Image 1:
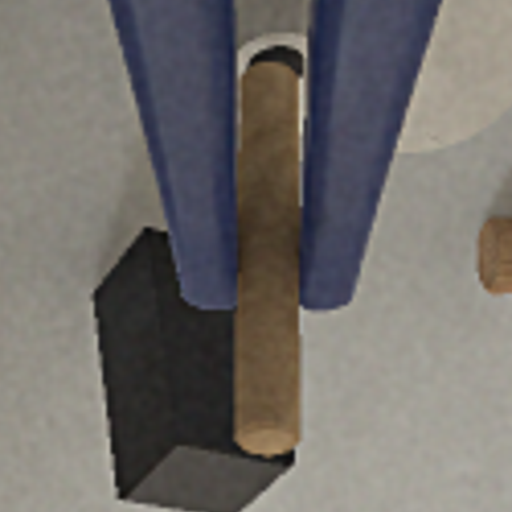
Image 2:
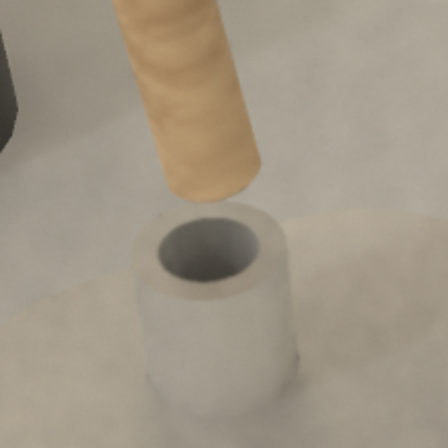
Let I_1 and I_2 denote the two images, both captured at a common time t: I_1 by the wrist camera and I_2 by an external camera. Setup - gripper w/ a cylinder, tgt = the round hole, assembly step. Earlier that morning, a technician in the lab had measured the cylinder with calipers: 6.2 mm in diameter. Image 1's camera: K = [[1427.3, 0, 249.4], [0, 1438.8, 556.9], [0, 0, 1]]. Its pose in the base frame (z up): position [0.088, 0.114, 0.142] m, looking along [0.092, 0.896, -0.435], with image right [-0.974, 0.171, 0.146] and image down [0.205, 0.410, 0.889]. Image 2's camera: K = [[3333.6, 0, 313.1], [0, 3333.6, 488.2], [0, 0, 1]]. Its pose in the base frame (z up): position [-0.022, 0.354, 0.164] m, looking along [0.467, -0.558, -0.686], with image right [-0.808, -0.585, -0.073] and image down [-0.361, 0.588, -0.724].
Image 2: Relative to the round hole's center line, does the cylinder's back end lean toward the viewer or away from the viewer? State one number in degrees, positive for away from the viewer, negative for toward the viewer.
+5

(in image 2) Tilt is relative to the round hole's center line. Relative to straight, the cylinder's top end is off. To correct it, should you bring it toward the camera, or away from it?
toward

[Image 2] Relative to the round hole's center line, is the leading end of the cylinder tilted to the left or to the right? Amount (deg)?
8° right

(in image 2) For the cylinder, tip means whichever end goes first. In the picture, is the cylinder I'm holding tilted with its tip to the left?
No
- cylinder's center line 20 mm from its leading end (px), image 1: (268, 239)
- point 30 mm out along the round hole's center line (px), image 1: (322, 296)
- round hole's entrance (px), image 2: (208, 249)
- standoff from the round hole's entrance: 4 mm
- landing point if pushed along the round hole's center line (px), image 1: (263, 53)
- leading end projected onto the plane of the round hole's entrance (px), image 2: (221, 223)
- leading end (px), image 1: (268, 79)

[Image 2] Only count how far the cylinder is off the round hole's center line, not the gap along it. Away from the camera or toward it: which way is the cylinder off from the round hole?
away

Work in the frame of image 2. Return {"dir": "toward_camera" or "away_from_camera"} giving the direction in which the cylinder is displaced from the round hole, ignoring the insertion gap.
{"dir": "away_from_camera"}
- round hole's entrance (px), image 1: (275, 68)
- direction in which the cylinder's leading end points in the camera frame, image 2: [0.22, 0.76, 0.62]
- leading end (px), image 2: (216, 179)
